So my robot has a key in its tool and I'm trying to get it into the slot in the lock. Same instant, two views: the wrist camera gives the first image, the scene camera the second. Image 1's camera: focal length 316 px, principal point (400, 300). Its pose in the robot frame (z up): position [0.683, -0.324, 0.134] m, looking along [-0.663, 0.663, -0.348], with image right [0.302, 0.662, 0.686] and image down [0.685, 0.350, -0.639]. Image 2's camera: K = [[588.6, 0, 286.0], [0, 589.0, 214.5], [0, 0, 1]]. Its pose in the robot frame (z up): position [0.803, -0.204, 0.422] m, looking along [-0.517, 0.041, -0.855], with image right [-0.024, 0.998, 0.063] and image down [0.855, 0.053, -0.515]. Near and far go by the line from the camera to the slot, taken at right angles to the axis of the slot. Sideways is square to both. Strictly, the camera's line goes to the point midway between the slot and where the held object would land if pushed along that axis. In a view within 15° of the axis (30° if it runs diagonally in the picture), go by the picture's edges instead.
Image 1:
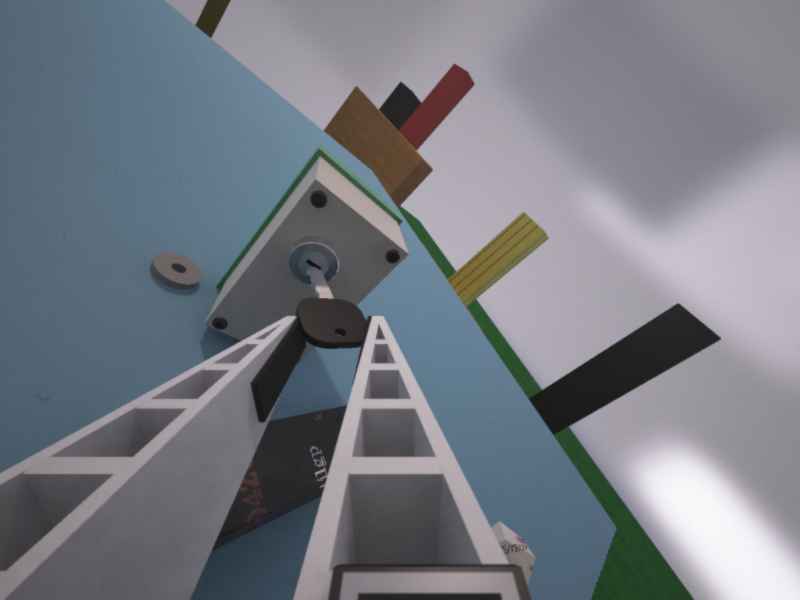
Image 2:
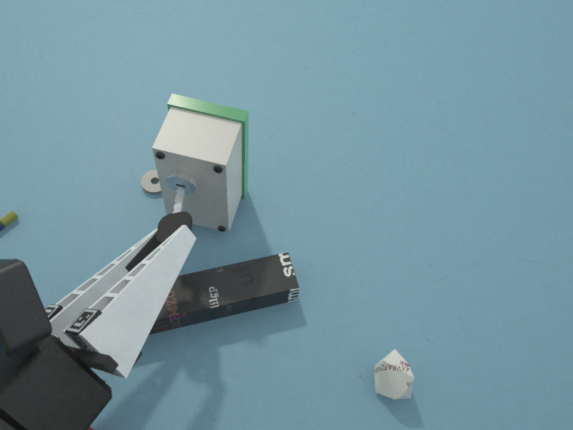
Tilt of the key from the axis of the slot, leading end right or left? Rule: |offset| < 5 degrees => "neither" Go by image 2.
left

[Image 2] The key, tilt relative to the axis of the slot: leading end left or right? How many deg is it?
left, 10 degrees

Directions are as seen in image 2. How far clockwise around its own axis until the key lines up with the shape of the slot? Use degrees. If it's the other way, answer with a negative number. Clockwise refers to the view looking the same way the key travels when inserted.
22

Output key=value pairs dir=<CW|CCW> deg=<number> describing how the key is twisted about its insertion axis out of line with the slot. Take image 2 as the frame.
dir=CCW deg=22

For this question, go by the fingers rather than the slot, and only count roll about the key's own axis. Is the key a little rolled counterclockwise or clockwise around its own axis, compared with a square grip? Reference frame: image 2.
clockwise

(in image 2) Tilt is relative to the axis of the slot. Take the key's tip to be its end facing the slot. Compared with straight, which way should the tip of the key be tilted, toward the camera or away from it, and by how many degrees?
Toward the camera, 12°

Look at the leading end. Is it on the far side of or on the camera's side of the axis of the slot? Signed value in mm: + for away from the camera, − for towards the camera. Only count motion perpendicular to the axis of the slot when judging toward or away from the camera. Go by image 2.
1

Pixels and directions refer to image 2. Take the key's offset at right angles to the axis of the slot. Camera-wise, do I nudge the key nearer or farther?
nearer
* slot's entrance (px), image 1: (313, 265)
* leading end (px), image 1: (311, 268)
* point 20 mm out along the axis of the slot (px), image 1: (310, 291)
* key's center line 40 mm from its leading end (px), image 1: (336, 329)
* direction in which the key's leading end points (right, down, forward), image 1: [-0.41, -0.59, 0.69]
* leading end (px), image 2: (180, 188)
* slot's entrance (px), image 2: (180, 185)
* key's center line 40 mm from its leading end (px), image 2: (173, 232)
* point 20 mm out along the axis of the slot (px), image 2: (171, 208)
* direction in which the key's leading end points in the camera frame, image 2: [0.00, -0.77, 0.63]
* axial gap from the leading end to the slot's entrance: 1 mm
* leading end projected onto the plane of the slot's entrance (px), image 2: (180, 186)
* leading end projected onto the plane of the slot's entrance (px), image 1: (311, 267)
